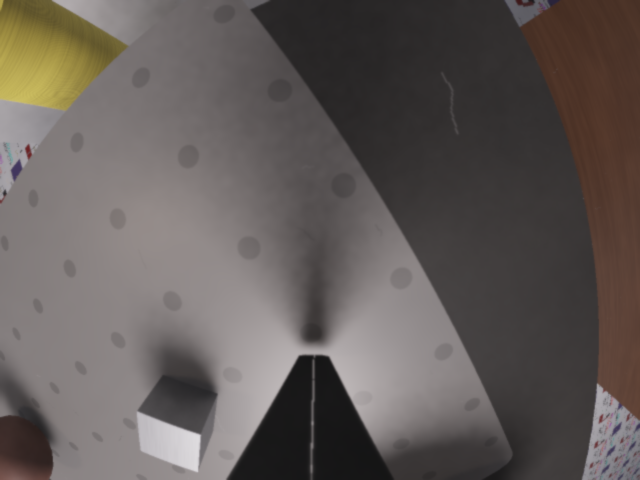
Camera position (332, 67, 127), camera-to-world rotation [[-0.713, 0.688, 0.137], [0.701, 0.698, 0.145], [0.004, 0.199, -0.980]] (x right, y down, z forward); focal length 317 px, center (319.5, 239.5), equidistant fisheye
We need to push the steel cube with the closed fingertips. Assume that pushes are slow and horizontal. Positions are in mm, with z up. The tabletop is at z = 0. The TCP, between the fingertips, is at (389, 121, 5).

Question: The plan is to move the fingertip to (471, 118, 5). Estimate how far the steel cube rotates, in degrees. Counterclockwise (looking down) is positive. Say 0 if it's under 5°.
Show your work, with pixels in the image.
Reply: The push goes from (314, 357) to (204, 432).
In the image, it goes mostly left.
The center of mass is at (178, 423). Projected to the push's height, it's at (185, 410).
The push's line passes below the center of mass.
Pushing left, below the center of mass, turns it clockwise.
Answer: -23
